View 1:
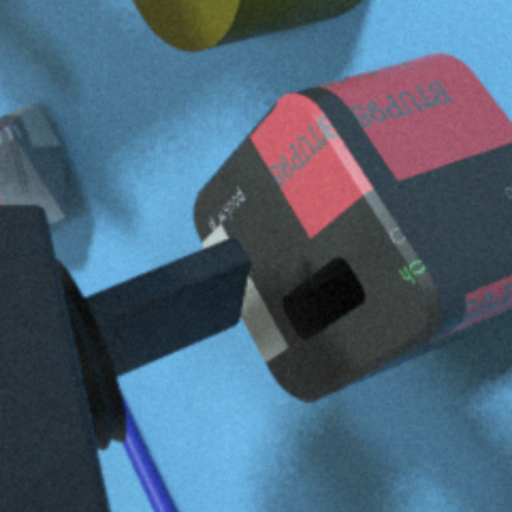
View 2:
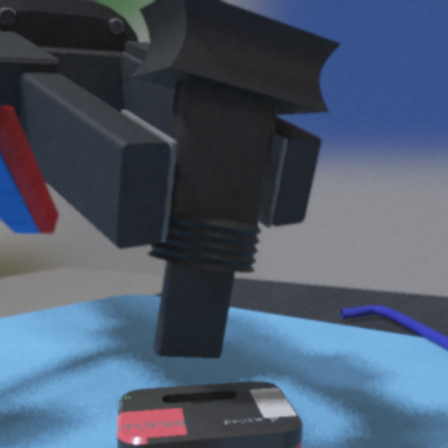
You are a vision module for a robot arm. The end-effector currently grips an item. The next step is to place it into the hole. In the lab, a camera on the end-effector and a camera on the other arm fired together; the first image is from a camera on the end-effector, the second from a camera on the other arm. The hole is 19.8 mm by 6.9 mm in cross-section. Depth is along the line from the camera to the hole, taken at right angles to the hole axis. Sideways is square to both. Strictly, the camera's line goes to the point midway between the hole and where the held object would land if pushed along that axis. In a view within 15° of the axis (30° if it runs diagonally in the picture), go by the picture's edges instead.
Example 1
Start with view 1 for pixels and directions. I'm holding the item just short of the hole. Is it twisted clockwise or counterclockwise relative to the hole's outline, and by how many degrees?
Counterclockwise, 17 degrees.

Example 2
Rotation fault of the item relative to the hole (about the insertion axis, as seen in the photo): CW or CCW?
CCW

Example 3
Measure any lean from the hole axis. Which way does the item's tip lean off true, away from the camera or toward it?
Toward

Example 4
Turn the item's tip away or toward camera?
away

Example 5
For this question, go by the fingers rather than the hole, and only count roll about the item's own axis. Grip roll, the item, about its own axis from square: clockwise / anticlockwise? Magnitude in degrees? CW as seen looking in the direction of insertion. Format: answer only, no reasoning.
12° clockwise

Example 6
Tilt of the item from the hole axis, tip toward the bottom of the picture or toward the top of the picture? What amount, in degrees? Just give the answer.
2° up

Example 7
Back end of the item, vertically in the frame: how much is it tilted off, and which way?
2°, down
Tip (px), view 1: (236, 281)
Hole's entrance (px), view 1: (321, 300)
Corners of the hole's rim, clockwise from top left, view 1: (278, 300), (341, 252), (370, 299), (302, 343)
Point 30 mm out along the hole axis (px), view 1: (145, 367)
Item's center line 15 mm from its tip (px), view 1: (141, 321)
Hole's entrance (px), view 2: (200, 396)
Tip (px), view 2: (187, 355)
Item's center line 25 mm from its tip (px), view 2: (202, 257)
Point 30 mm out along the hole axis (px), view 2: (197, 285)
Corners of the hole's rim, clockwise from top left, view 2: (161, 395), (234, 390), (238, 398), (162, 403)
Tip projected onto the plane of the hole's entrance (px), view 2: (188, 405)
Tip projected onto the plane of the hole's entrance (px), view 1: (311, 254)

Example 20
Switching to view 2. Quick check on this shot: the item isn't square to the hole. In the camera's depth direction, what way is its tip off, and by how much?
Toward the camera, 2°

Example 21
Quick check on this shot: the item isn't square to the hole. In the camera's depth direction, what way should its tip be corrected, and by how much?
Away from the camera, 2°
